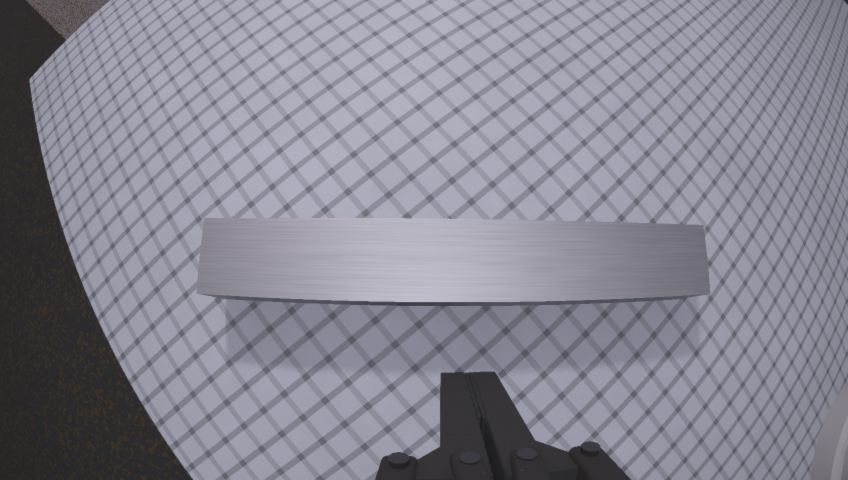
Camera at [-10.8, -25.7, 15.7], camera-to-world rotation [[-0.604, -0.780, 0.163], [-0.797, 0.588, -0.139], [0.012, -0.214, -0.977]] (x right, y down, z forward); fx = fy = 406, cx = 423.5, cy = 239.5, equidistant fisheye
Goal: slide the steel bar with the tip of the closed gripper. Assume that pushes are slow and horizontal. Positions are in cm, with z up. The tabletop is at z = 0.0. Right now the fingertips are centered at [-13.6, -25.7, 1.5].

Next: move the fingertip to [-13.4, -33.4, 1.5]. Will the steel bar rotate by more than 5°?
Yes.

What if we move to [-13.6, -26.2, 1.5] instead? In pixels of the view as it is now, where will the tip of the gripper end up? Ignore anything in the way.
[479, 381]
